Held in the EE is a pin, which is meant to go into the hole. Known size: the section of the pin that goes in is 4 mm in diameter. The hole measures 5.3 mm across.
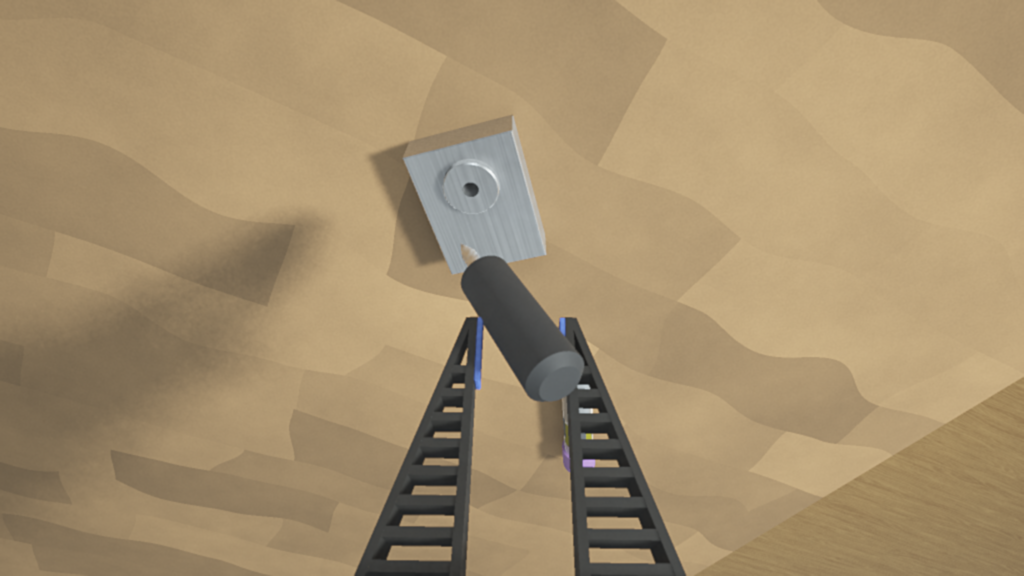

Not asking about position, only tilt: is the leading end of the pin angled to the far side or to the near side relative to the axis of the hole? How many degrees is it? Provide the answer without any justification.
far side, 7°
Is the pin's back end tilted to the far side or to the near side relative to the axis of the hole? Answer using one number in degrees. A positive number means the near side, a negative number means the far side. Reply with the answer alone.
7
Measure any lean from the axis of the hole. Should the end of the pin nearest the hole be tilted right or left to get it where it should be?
right
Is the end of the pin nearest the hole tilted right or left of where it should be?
left
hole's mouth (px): (470, 189)
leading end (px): (461, 244)
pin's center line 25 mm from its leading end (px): (497, 295)
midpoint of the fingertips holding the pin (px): (521, 322)
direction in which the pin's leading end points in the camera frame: [-0.41, -0.55, 0.73]
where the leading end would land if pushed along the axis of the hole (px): (470, 188)
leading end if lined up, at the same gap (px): (461, 245)
